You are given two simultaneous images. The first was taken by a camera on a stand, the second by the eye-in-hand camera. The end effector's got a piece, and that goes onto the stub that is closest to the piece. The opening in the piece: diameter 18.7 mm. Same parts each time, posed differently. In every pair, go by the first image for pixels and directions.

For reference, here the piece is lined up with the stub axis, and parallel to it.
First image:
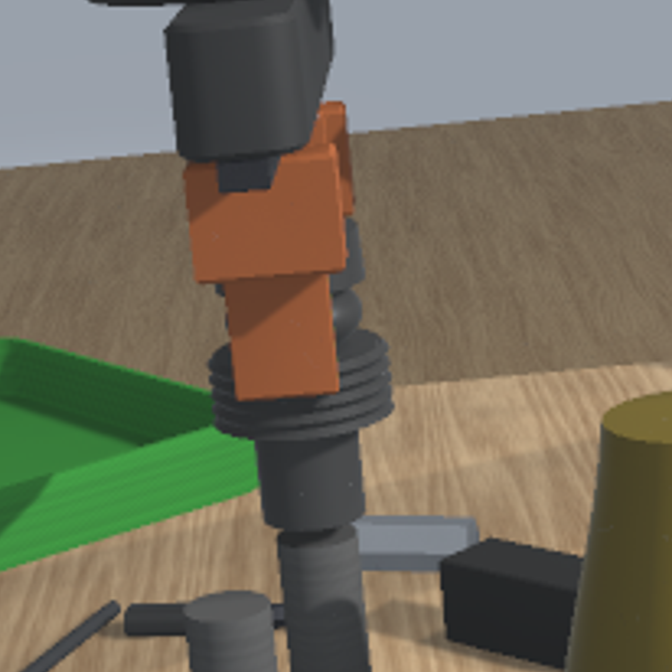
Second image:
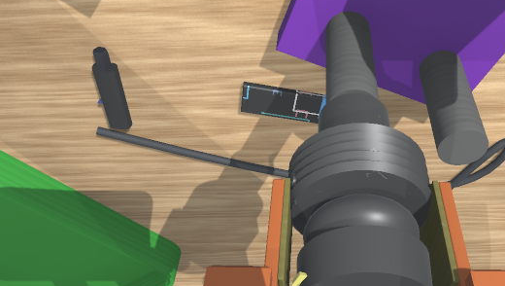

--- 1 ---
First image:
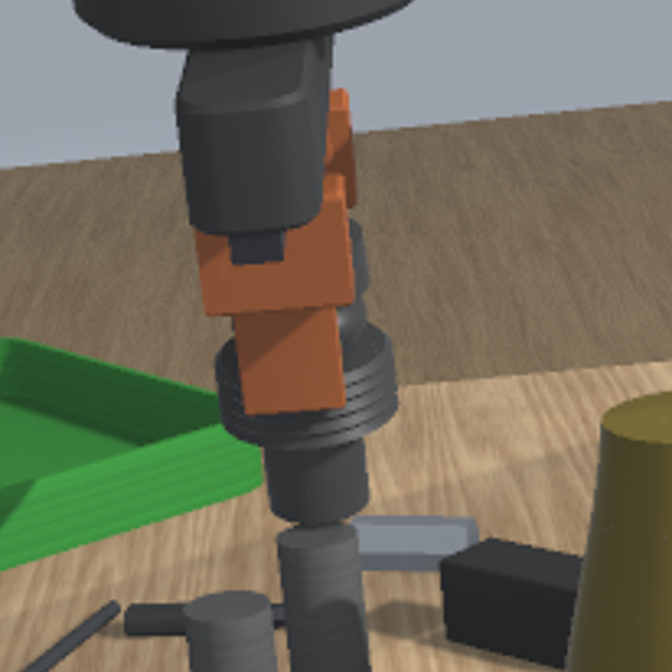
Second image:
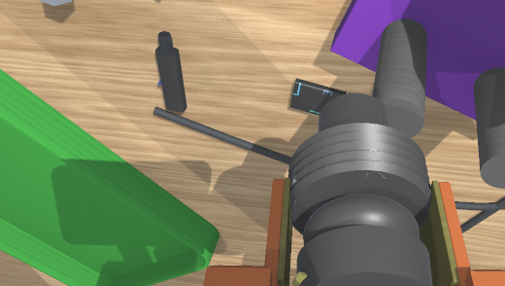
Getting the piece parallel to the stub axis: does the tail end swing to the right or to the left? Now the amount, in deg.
0°
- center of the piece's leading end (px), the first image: (319, 501)
